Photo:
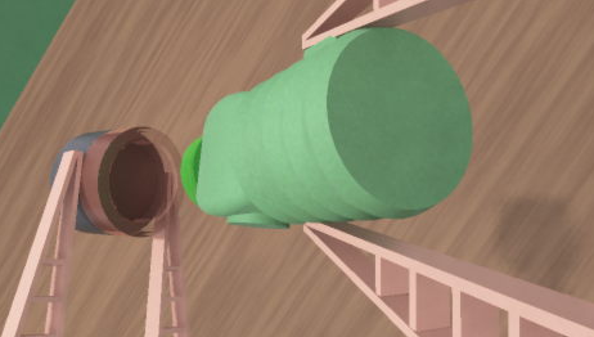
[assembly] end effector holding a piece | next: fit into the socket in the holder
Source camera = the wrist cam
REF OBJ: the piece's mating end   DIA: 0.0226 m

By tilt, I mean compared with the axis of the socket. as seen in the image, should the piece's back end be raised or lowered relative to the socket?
it should be lowered.
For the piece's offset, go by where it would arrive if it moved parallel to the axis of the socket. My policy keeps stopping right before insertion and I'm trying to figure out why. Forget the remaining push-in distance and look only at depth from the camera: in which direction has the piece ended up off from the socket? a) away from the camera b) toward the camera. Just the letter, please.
a
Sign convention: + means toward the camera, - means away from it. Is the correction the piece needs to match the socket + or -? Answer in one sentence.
The correction is +.
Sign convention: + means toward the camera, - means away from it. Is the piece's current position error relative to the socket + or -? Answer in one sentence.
The error is -.
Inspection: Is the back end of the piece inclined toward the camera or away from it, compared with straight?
The back end is inclined 25° toward the camera.
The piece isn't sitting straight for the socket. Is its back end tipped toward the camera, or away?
Toward
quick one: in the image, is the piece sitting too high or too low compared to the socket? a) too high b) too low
a
